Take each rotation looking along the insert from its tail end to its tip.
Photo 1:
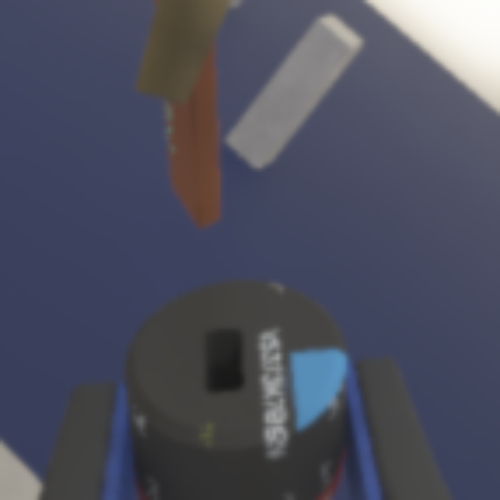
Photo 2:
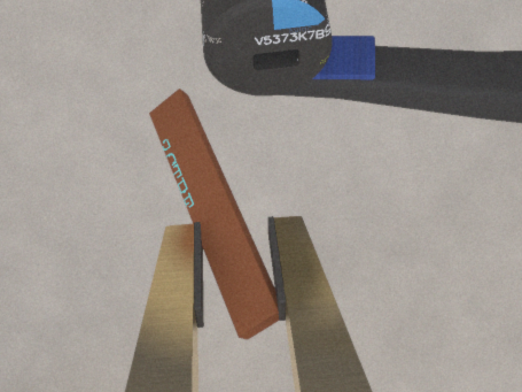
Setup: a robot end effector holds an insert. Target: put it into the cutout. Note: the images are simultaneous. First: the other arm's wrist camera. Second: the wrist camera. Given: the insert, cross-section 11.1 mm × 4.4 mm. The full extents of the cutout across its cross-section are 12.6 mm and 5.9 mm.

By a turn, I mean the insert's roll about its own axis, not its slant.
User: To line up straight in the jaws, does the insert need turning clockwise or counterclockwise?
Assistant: Clockwise
